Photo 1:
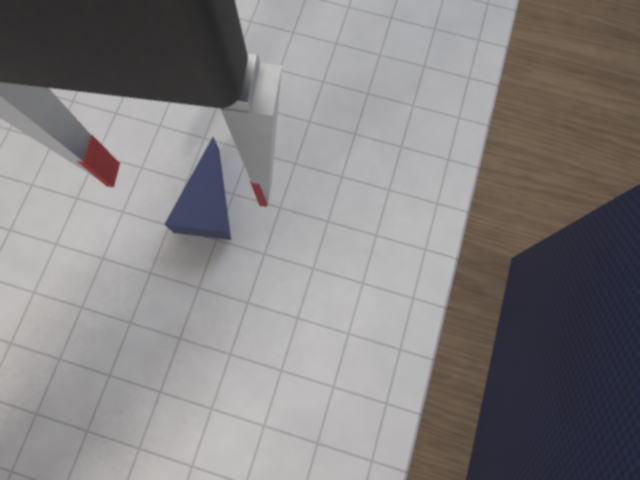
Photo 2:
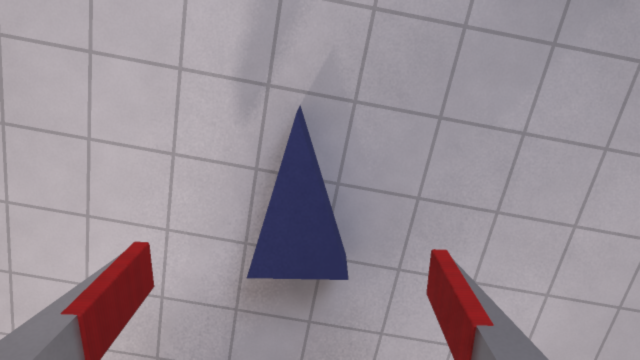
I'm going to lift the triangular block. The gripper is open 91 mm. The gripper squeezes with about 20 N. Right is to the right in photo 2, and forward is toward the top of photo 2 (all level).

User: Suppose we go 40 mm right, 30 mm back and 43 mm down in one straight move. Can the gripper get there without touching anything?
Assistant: No.
